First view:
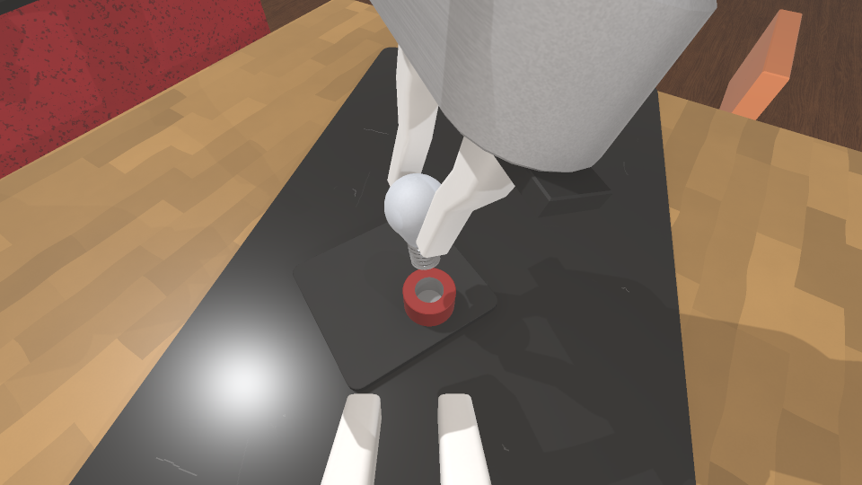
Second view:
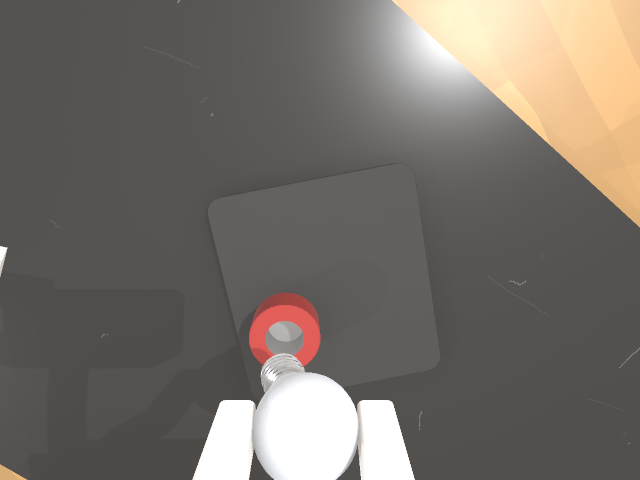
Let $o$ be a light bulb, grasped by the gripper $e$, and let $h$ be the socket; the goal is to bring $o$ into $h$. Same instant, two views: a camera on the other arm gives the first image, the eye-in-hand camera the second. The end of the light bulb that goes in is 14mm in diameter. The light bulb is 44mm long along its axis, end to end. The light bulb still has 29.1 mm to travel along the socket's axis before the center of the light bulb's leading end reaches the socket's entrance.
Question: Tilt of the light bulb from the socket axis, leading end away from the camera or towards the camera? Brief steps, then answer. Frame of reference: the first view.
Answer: Leading end at (425, 260)
30 mm back along its center line: (417, 207)
If it were straight, that would be at (425, 218)
The difference has a component of 12.6 px away from the camera
At about 1.88 px/mm, that's 12.6 / 1.88 = 6.7 mm
Its rear end leans asin(6.7 / 30) = 13° that way, so its leading end points towards the camera
Answer: towards
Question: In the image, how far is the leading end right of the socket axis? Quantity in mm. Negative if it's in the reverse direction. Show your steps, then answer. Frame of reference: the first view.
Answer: Leading end at (425, 260), socket at (429, 289)
Gap along the axis ≈ 29.1 mm
Pushed straight in, it lands at (425, 290)
Its miss has a component of 3.4 px left
Scale that way ≈ 1.9 px/mm
Offset = 3.4 / 1.9 = 1.8 mm
Answer: -1.8
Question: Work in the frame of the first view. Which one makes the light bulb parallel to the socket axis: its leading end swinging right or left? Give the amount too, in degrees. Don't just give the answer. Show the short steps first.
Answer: Leading end at (425, 260)
30 mm back along its center line: (417, 207)
If it were straight, that would be at (425, 218)
The difference has a component of 8.8 px left
At about 2.47 px/mm, that's 8.8 / 2.47 = 3.6 mm
Its rear end leans asin(3.6 / 30) = 7° that way, so its leading end points right
Answer: left, 7°
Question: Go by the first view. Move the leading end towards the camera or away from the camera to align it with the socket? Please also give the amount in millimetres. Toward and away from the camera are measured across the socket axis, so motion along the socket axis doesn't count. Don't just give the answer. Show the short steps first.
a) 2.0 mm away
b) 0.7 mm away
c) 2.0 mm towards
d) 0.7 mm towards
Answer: The first view: leading end at (425, 260), socket at (429, 289)
The second view: leading end at (281, 372), socket at (284, 339)
Let g be the gap along the axis, d the offset away from the first view's camera, and s the offset to the right in the first view
s ≈ -1.8 mm
In the first view it looks 13.5 mm out along the axis: 0.49 g + 0.87 d + 0.01 s = 13.5
In the second view it looks -0.2 mm across the axis (right is positive): 0.96 d - 0.28 s = -0.2
Solving: g = 28.9 mm, d = -0.7 mm
Answer: b
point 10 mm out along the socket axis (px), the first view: (429, 279)
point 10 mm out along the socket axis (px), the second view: (283, 350)
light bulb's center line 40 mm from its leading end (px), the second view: (317, 452)
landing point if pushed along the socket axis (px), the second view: (284, 334)
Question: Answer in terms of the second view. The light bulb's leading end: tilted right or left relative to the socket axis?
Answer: left
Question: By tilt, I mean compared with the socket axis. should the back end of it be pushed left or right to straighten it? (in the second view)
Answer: left
